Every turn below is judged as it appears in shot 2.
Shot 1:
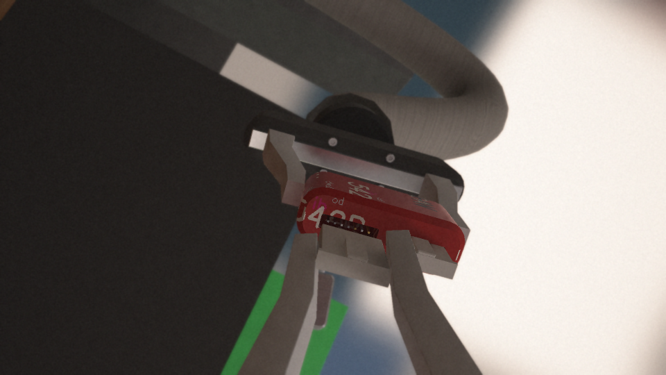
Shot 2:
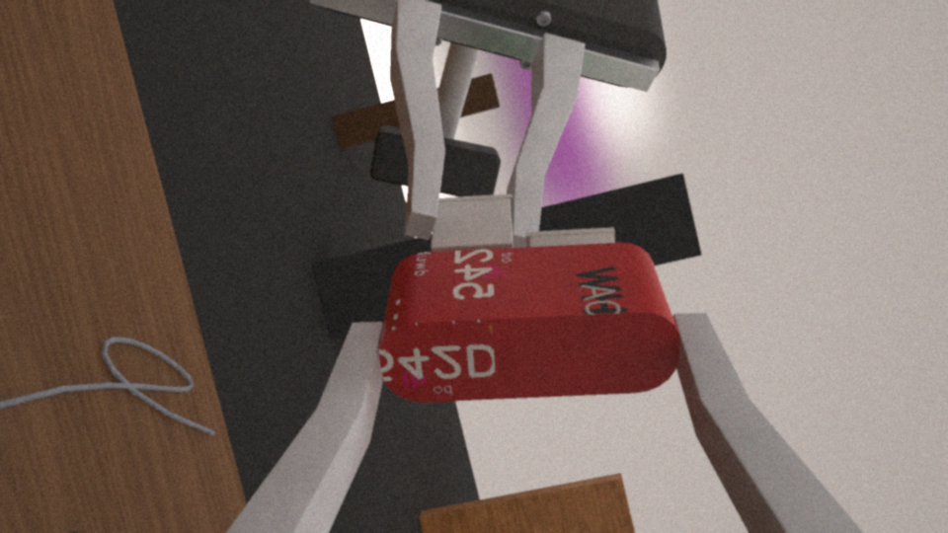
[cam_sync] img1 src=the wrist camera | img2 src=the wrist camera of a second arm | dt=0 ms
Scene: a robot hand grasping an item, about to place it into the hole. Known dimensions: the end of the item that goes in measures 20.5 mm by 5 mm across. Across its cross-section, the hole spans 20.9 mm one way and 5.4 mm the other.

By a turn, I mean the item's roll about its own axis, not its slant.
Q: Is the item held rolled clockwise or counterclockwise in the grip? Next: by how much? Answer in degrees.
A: counterclockwise, 19°
